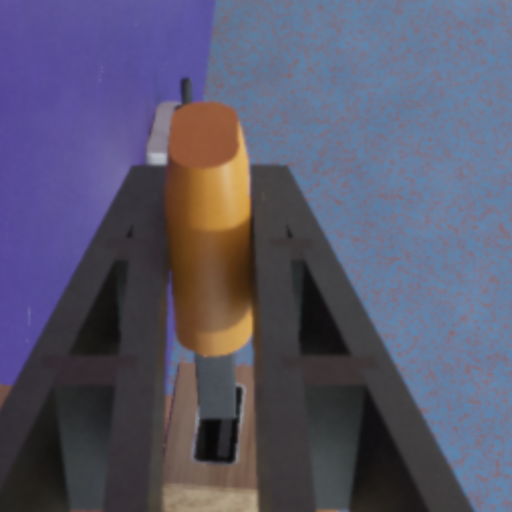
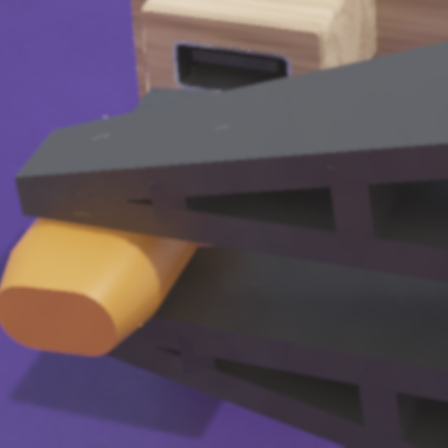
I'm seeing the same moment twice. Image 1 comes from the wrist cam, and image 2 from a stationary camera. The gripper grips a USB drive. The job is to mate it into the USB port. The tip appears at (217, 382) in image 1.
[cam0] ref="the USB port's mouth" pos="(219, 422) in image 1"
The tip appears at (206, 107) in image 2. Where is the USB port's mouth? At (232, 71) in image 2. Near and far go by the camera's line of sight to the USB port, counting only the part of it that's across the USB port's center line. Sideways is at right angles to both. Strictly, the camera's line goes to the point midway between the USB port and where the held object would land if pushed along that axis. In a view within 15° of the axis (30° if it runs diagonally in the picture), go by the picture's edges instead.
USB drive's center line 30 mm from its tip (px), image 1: (207, 189)
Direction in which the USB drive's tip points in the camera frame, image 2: [0.40, -0.49, 0.78]

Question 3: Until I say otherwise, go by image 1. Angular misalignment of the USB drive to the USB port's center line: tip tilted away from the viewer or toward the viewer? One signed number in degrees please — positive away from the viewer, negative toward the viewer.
-1

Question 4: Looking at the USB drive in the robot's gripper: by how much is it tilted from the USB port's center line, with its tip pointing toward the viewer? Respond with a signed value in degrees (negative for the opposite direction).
1
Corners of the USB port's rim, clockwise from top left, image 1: (204, 383), (243, 386), (235, 463), (193, 460)
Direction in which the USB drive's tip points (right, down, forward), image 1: [0.04, 0.79, 0.62]
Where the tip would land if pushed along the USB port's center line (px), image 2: (231, 72)

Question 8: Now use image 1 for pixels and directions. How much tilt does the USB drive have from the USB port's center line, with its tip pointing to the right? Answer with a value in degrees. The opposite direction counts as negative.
1
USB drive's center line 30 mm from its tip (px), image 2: (88, 274)
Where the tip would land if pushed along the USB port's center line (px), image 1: (218, 421)

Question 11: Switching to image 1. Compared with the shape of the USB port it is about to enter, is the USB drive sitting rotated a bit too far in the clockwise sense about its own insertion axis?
No

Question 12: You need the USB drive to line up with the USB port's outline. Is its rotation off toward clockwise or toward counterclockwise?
It's off toward counterclockwise.
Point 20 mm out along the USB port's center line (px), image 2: (162, 169)
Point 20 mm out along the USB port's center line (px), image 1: (216, 310)
